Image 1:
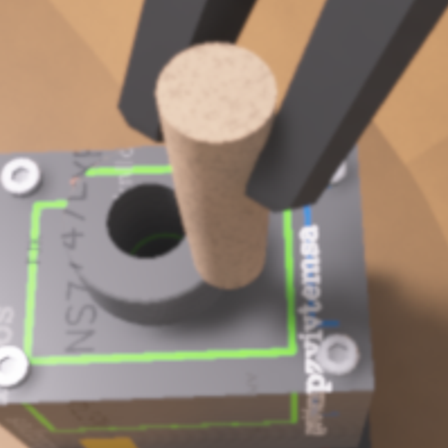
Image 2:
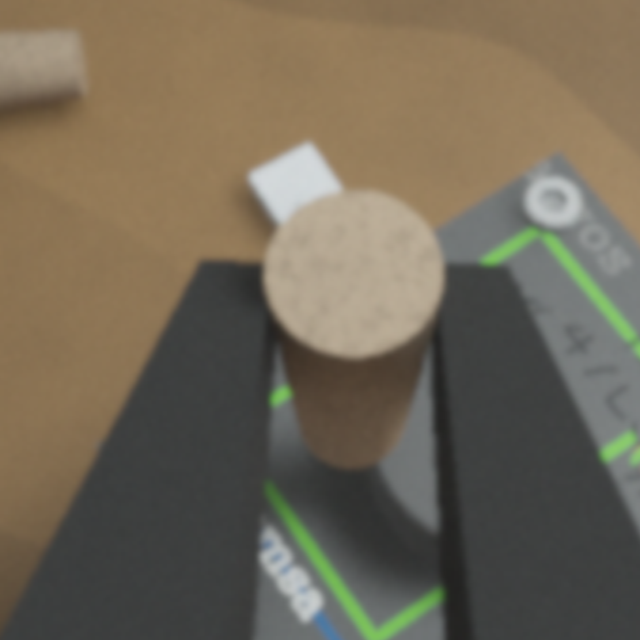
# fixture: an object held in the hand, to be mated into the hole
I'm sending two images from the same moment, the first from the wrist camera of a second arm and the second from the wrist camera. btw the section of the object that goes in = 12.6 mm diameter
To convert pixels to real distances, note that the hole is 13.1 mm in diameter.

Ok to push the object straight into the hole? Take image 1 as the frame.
No. Tilt the object's rear end 3 deg to the left and 3 deg nearer to the camera, pivoting on its tip. Shift the object 10.6 mm to the left and 10.7 mm further from the camera. Then guide it straight in.
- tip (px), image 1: (229, 256)
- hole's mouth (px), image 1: (148, 220)
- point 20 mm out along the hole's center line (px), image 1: (125, 153)
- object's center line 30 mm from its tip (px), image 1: (220, 135)
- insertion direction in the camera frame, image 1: [0.00, 0.33, 0.94]
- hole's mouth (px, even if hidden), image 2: (501, 420)
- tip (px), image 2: (352, 415)
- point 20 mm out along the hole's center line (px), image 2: (520, 341)
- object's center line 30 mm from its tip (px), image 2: (353, 309)
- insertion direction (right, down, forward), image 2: [0.00, 0.39, 0.92]
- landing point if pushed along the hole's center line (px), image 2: (352, 427)
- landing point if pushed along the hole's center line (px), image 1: (230, 265)
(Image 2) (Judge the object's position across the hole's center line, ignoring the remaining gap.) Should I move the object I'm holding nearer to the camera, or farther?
I should move it farther.
